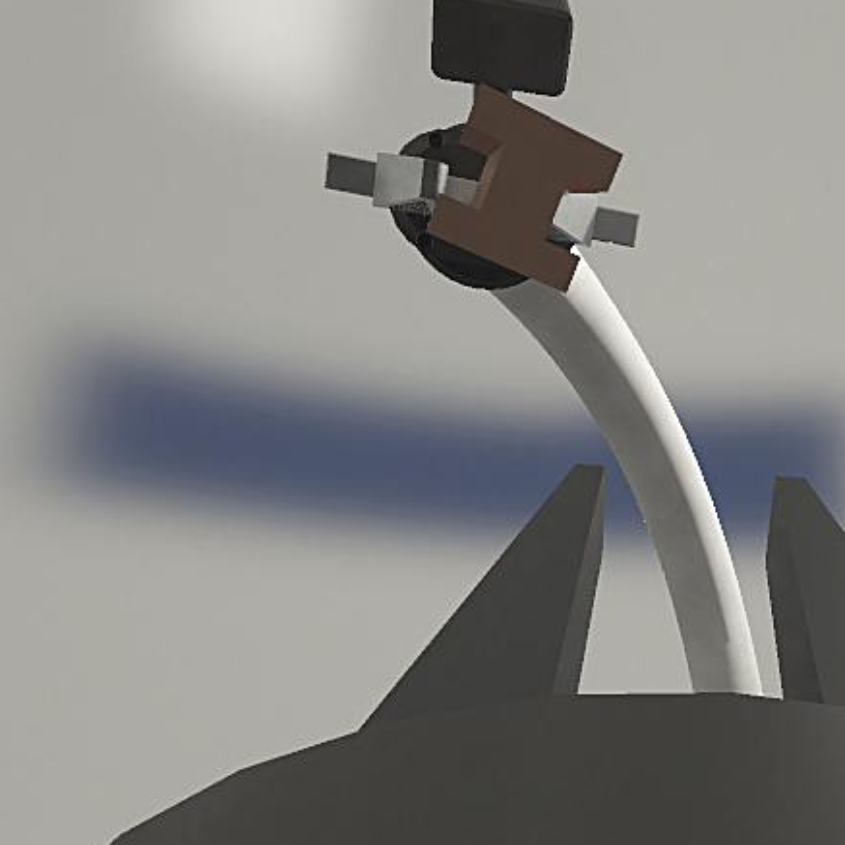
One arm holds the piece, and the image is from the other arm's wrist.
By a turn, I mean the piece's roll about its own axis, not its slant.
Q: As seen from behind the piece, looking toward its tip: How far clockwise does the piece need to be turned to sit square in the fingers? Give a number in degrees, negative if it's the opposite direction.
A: 14
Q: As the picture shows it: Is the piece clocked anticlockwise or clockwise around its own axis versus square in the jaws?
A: Clockwise
